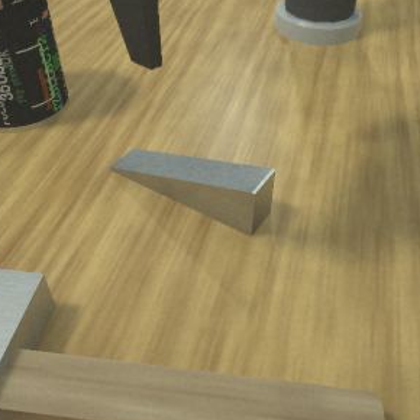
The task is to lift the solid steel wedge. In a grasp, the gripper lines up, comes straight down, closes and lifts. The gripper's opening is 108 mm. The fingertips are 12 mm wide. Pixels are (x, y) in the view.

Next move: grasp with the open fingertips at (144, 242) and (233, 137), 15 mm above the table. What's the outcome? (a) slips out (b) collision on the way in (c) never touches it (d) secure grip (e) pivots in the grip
d
